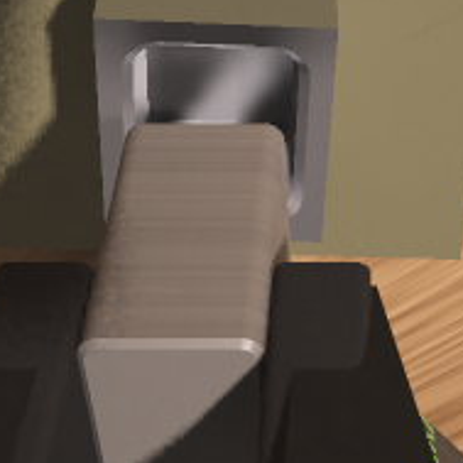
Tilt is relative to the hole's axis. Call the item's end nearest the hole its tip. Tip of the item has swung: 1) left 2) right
2
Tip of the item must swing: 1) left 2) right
1
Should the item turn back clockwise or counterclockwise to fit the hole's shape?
clockwise
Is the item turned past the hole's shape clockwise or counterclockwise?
counterclockwise
